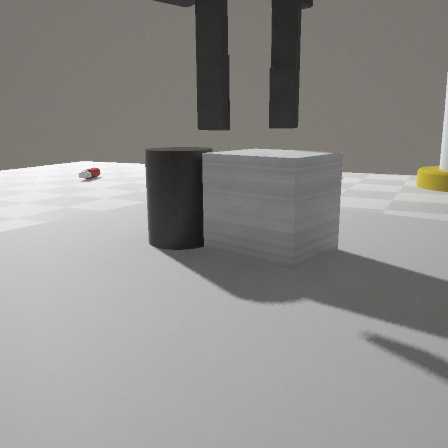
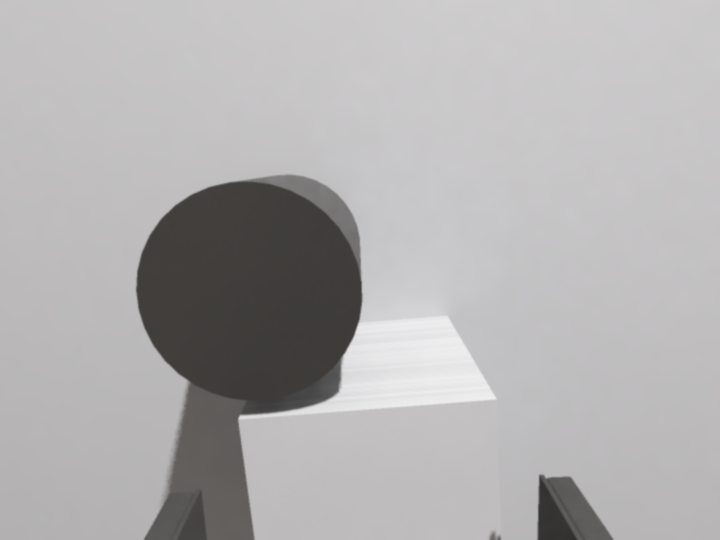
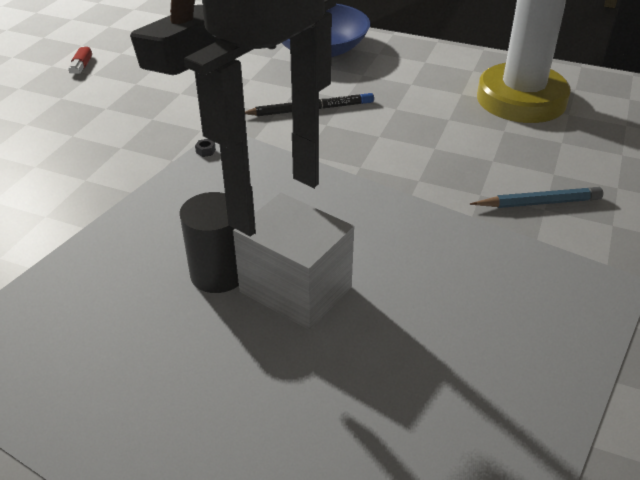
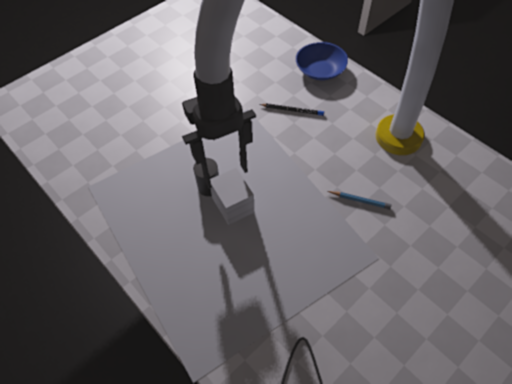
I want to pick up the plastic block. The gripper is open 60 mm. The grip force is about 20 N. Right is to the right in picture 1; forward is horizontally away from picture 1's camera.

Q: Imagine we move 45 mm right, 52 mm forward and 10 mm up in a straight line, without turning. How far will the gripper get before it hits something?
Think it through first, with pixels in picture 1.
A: Path of the gripper's tip: (251, 129) to (310, 112)
Height above the table: 72 mm to 82 mm
Nothing is in the way.
Answer: All the way
